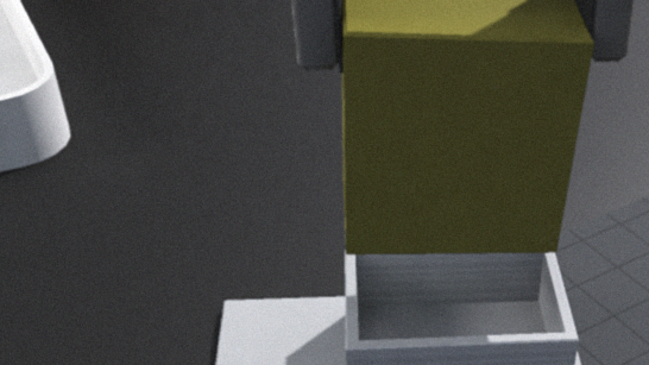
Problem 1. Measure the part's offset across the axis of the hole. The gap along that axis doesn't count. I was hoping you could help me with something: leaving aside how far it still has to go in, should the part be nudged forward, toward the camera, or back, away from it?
forward
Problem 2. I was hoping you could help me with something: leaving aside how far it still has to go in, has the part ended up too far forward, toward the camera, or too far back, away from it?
back
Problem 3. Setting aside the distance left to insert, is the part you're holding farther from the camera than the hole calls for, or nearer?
Farther
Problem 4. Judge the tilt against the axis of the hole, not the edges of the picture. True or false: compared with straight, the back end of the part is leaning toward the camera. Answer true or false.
true
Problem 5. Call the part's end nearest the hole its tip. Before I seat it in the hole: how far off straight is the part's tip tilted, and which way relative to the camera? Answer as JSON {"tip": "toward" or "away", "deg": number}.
{"tip": "away", "deg": 2}
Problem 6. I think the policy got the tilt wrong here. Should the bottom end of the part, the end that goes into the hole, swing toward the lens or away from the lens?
toward
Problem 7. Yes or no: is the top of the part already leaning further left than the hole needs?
no
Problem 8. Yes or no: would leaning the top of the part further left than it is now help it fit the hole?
yes
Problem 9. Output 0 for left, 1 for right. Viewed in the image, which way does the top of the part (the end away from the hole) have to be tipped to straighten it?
0
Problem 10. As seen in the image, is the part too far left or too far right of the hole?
Too far left
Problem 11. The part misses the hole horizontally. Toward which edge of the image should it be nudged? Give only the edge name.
right
